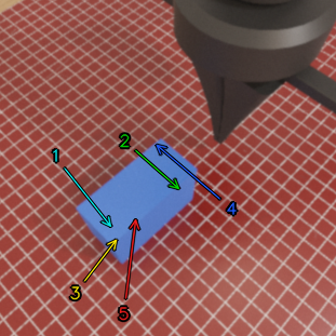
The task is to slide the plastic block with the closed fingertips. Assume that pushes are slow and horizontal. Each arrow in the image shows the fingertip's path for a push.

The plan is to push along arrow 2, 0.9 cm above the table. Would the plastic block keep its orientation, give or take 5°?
No.
